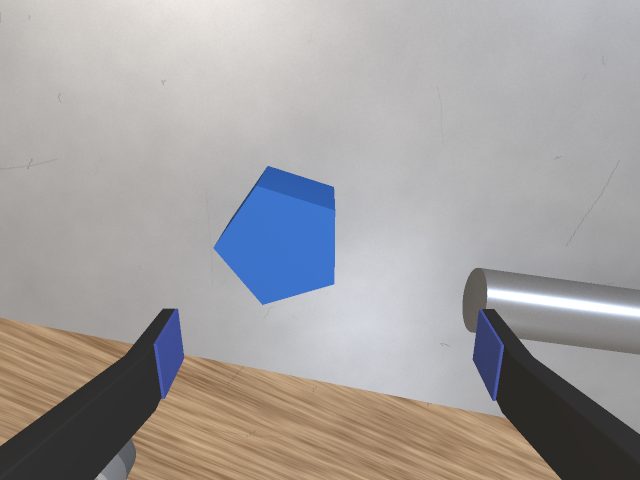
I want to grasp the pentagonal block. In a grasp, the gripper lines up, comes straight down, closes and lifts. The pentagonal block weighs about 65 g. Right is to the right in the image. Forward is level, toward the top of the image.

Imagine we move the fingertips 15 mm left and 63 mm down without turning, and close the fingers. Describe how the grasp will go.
It's held firmly, and lifts cleanly.

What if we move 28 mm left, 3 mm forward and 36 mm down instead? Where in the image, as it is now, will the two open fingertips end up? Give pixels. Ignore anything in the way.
[137, 280] and [379, 280]

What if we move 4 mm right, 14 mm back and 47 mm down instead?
[225, 302] and [450, 303]

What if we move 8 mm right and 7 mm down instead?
[208, 323] and [492, 324]

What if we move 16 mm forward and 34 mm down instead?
[202, 252] and [454, 252]

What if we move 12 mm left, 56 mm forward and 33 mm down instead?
[159, 151] and [434, 150]

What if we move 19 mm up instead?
[163, 367] and [494, 369]

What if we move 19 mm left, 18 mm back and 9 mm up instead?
[122, 393] and [419, 395]
